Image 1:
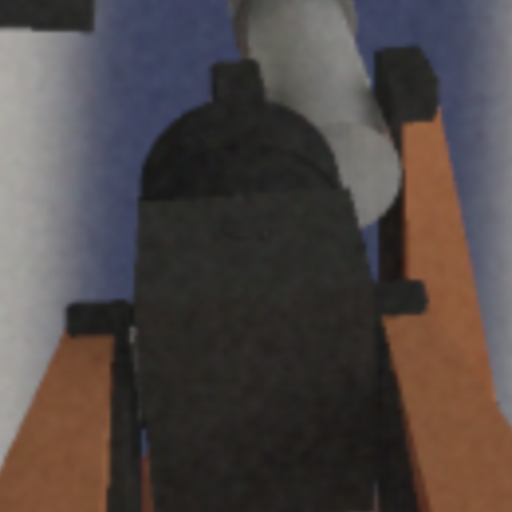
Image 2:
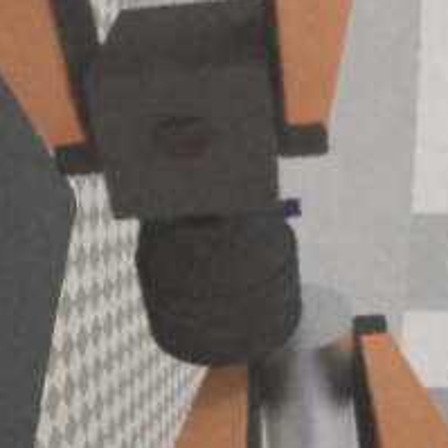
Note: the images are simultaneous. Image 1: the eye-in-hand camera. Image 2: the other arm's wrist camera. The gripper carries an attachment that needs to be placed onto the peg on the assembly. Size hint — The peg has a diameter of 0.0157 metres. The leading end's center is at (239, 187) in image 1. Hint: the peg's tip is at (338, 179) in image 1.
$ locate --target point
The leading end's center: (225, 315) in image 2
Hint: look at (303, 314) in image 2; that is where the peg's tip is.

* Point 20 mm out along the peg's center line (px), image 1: (361, 263)
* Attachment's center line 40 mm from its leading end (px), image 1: (256, 371)
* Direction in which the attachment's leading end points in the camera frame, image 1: [0.01, -0.27, 0.96]
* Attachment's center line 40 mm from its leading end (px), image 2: (190, 83)
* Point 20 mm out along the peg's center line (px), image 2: (297, 211)
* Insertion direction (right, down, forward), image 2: [0.08, 0.88, 0.47]
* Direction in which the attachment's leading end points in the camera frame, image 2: [0.10, 0.89, 0.45]
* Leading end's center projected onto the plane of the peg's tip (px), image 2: (225, 317)
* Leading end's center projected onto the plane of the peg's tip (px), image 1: (239, 185)

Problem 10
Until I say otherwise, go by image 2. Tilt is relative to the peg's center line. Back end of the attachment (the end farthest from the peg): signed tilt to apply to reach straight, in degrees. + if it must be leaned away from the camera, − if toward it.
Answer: -2°

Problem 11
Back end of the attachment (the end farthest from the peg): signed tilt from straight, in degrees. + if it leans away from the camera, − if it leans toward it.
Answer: 2°

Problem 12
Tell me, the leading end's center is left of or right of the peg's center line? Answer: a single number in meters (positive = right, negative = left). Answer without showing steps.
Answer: -0.0123

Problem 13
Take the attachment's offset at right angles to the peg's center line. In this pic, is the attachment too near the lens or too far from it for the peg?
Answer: Too far

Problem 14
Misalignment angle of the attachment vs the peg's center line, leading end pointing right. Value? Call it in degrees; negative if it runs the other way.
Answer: 1

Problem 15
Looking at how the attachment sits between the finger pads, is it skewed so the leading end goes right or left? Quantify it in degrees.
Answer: 0°

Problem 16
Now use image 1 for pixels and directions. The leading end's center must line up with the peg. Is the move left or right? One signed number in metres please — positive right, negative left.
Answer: 0.0121

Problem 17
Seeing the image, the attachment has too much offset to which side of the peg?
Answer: The left
